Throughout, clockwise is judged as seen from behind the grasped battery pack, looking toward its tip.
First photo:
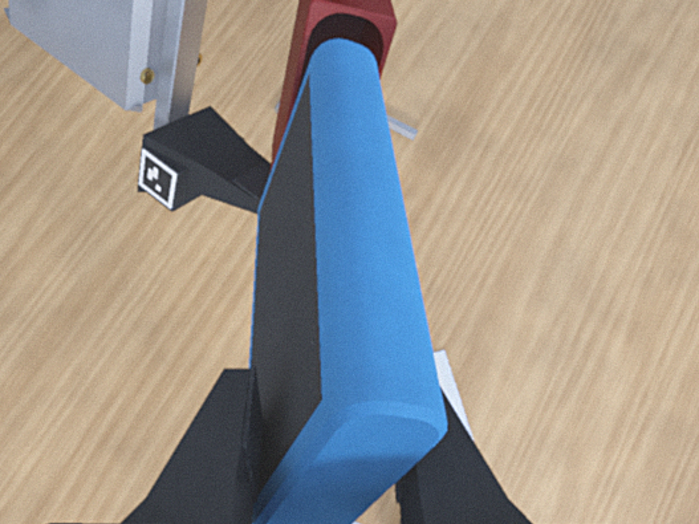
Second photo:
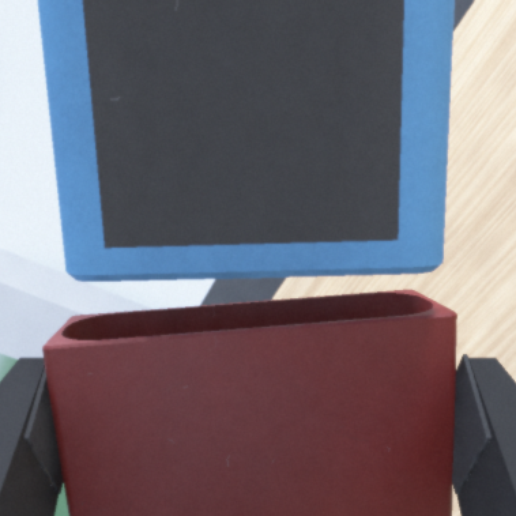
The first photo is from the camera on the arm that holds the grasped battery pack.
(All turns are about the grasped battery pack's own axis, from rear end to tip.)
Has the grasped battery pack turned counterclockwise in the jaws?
no
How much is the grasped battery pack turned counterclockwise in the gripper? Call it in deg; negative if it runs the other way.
-21
